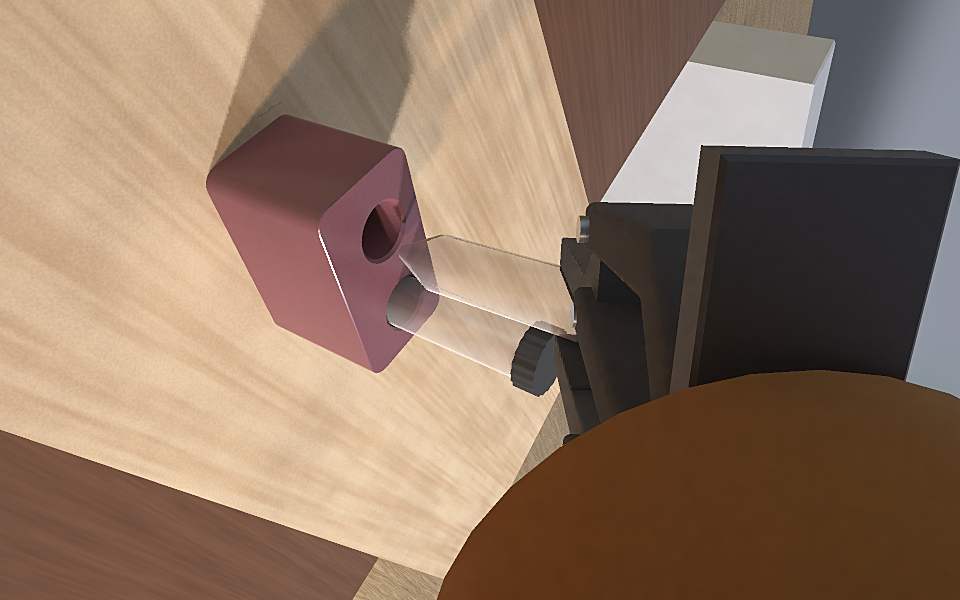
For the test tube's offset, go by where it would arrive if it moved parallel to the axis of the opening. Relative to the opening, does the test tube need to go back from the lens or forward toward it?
Forward toward the lens, 6 mm.
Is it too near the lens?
No
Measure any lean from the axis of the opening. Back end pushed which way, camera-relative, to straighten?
Away from the camera.
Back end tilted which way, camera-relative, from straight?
Toward the camera.
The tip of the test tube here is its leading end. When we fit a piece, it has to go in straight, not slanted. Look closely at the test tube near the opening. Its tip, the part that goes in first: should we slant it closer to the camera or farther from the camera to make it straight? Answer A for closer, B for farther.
A
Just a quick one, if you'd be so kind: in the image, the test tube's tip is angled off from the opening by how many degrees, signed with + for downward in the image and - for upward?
+3°
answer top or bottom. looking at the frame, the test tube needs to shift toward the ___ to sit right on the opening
top
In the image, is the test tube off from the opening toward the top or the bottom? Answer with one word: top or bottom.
bottom
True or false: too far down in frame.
True
